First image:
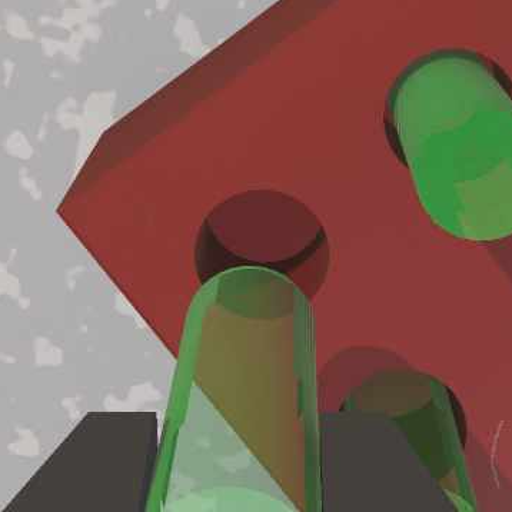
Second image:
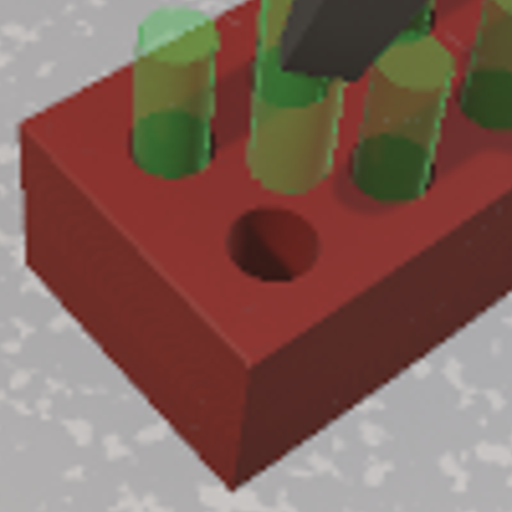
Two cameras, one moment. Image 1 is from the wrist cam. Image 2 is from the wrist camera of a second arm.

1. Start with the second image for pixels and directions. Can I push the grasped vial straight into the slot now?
Yes. It's lined up and straight, so slide it straight in.
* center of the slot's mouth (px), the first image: (261, 255)
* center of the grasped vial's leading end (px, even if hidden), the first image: (250, 323)
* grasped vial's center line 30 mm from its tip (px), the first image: (236, 482)
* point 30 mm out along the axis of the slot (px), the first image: (253, 371)
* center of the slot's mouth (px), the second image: (273, 243)
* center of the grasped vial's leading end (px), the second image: (288, 164)
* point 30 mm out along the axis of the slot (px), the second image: (293, 100)
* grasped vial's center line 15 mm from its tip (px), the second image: (299, 87)
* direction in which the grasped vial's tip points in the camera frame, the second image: [-0.03, 0.70, 0.72]
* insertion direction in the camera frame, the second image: [-0.03, 0.70, 0.72]
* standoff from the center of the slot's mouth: 18 mm
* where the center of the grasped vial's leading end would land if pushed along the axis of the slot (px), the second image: (276, 247)
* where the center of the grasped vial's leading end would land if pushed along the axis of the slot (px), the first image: (255, 259)
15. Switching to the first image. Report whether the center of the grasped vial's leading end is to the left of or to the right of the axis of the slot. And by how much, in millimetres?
left, 1 mm
